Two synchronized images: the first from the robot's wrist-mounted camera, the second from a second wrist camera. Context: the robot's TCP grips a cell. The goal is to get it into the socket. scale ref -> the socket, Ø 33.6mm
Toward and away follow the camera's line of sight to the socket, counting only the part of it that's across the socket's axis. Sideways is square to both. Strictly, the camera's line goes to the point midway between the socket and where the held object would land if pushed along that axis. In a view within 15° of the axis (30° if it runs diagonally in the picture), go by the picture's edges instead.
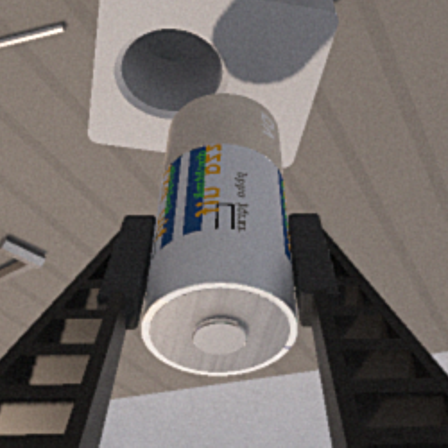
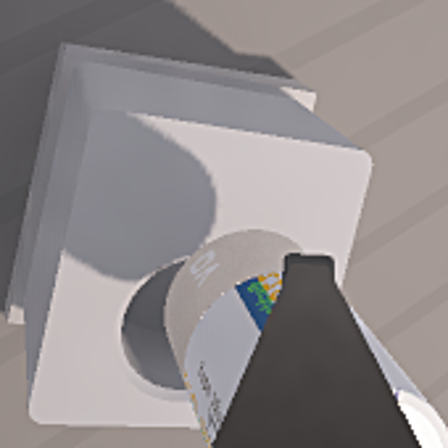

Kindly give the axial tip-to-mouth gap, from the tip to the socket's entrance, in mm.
24.7 mm

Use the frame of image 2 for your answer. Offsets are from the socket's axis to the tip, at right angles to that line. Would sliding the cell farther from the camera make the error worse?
No

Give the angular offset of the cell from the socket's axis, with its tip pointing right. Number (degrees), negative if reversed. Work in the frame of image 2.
0

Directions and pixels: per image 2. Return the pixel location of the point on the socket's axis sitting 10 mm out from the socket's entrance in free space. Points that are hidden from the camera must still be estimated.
x=204, y=349

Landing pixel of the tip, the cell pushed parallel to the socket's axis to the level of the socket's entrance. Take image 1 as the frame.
x=225, y=86

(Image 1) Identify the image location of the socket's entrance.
x=171, y=75

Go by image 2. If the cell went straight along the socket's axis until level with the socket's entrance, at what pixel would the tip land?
x=217, y=257

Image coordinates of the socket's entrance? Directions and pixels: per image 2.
x=195, y=328

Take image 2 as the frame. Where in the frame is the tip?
x=244, y=304

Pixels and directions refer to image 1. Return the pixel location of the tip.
x=223, y=136

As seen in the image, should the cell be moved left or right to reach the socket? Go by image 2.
Left

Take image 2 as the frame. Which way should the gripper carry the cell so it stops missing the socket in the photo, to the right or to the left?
It should carry it to the left.

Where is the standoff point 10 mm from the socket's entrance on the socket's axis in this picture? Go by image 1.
x=168, y=93

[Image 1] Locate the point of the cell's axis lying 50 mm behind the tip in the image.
x=220, y=286
